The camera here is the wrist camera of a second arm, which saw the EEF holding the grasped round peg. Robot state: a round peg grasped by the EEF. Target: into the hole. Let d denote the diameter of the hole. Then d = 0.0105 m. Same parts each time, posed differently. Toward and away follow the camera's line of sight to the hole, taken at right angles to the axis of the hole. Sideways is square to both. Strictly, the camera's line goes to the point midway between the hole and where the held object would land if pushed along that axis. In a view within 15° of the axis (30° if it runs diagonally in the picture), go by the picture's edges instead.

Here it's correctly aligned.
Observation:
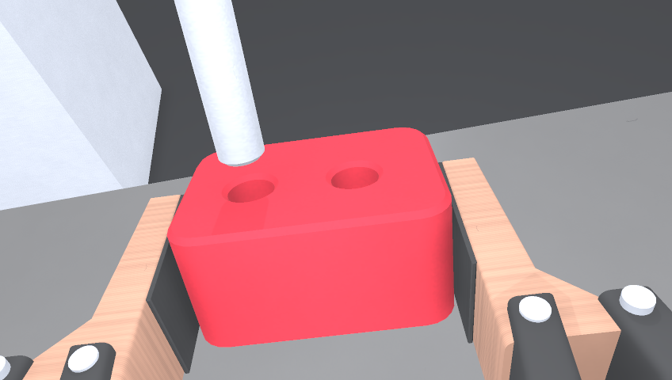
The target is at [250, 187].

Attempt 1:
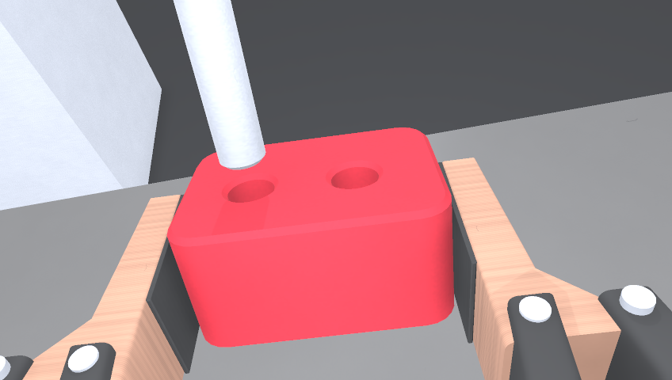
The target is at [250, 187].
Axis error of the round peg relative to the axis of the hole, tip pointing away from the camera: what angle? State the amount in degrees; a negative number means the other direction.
0

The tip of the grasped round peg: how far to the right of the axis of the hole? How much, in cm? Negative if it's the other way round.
0.0

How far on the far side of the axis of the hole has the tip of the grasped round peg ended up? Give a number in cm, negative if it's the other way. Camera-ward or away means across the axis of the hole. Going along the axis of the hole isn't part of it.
0.0

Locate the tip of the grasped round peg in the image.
[243, 161]

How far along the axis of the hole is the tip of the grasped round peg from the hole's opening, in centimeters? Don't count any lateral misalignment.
0.7 cm

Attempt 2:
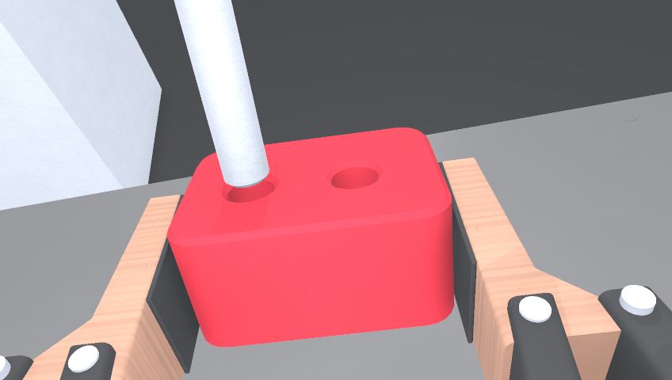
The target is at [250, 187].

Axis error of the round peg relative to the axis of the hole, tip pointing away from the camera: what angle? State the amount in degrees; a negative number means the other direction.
0

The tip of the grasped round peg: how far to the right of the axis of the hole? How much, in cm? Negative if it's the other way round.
0.0

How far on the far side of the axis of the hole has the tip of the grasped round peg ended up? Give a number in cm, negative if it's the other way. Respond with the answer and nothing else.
0.0

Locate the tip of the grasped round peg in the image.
[247, 178]

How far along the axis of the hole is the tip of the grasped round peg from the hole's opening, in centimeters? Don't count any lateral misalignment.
0.2 cm

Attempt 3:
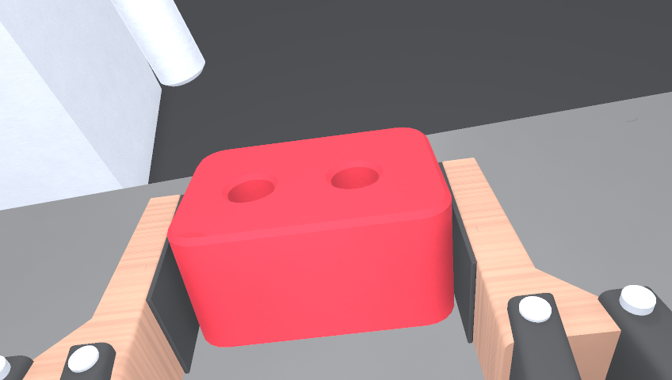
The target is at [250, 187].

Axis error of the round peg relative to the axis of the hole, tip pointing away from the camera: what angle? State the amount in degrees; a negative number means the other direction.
+8

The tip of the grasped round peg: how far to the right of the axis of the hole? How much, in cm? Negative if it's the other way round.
-0.7

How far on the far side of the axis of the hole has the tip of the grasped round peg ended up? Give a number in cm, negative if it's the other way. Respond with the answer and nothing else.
+0.7

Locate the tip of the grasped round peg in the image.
[185, 75]

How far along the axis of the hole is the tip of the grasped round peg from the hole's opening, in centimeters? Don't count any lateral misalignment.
2.5 cm

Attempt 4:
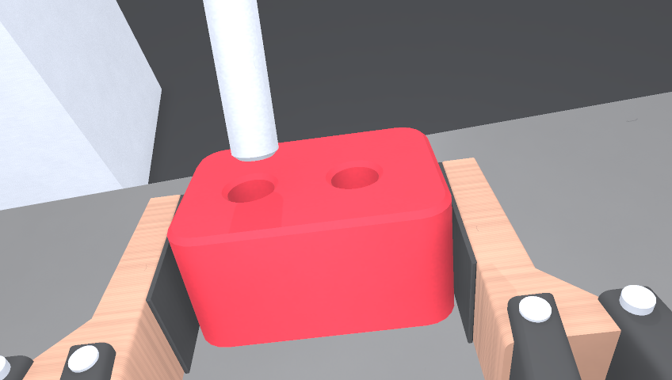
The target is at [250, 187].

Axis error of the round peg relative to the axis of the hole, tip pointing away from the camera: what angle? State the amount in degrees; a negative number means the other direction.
-9

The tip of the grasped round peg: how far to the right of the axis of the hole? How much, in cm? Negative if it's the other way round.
+0.3

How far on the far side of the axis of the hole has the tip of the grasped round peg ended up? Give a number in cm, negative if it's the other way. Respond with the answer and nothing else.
-0.1

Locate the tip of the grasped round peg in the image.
[256, 155]

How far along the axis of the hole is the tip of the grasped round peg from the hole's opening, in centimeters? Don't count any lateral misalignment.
0.8 cm

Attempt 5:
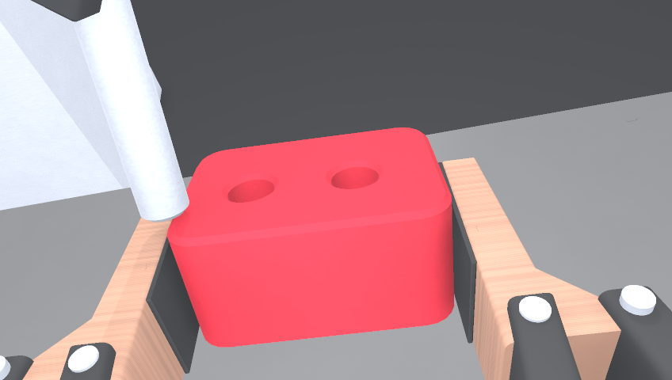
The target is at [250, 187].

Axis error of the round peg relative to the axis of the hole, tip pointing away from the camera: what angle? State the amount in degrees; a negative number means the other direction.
-2

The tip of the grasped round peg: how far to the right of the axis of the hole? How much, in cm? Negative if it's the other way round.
-1.8

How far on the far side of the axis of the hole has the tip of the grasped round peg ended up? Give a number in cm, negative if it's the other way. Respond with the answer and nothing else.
-0.3

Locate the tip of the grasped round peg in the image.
[166, 212]

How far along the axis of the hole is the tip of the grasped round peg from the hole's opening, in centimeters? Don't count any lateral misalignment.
0.1 cm

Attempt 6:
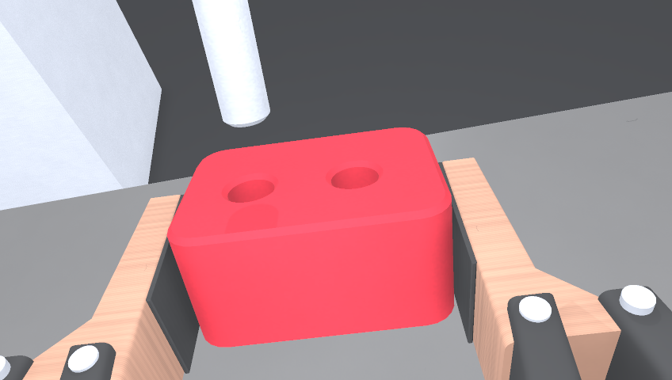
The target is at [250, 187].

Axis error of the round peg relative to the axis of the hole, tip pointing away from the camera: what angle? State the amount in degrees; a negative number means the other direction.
-1

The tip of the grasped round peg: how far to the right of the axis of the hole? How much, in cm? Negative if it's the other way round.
+0.3

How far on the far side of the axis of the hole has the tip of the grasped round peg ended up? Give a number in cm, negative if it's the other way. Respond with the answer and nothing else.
+0.1

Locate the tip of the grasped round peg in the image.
[247, 119]

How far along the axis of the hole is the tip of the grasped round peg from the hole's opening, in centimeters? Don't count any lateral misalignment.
1.5 cm

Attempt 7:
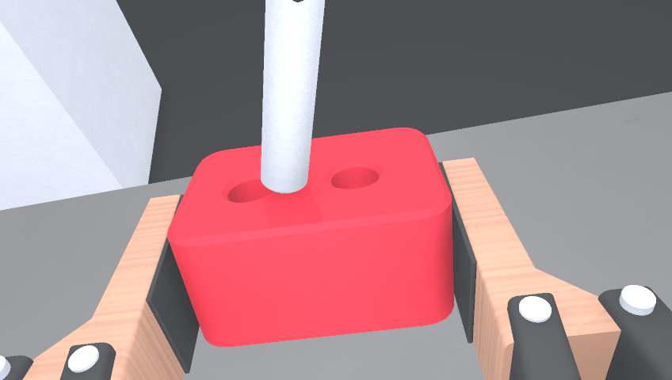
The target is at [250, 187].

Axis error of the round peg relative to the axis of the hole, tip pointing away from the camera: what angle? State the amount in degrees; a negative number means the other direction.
+11

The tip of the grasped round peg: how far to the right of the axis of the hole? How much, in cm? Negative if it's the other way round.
+0.7

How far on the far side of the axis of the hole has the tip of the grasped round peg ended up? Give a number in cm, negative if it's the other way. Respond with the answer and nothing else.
-0.4

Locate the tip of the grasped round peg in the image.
[283, 182]

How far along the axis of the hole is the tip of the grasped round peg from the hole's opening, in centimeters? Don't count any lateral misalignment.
0.1 cm
